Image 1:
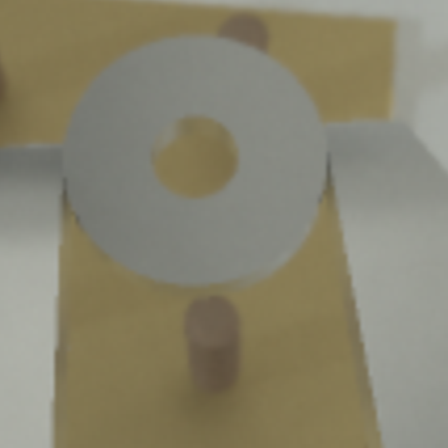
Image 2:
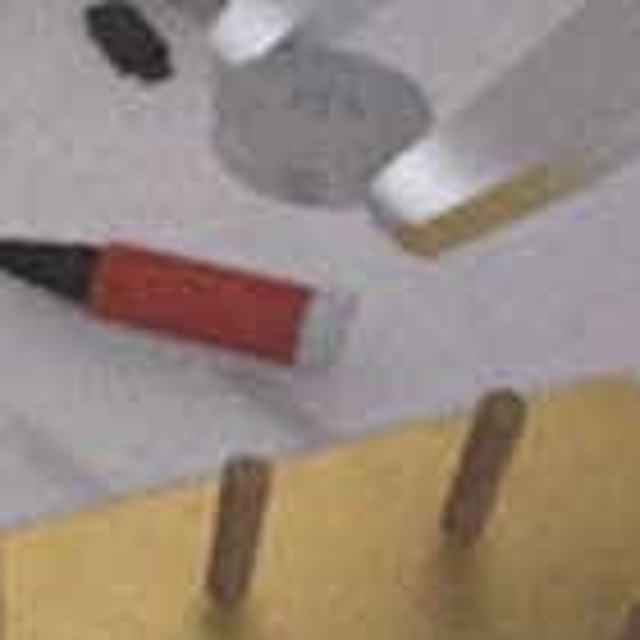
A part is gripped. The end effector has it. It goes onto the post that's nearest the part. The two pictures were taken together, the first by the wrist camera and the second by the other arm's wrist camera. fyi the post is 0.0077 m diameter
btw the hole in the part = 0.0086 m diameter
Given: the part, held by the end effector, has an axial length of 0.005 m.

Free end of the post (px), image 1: [211, 317]
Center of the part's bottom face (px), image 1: [195, 173]
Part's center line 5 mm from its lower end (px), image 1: [194, 157]
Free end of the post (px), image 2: [248, 465]
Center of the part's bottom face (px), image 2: [315, 145]
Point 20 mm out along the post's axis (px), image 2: [265, 368]
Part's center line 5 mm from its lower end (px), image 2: [323, 109]
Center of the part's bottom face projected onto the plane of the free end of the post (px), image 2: [257, 465]
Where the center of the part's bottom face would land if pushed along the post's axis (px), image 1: [206, 325]

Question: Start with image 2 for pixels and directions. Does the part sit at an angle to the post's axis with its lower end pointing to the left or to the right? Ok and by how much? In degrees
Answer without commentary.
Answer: Left, 2°

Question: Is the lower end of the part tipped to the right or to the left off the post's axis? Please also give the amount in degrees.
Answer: Left, 2°

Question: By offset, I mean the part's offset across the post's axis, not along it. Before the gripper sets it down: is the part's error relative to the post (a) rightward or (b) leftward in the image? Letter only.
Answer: a

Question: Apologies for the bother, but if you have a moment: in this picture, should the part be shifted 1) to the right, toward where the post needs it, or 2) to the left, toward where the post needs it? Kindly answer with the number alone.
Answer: 2

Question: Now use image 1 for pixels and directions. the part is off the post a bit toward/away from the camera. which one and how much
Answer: toward, 1 mm

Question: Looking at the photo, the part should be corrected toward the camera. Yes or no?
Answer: No

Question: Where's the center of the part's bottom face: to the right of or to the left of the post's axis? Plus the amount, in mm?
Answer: Left, 1 mm
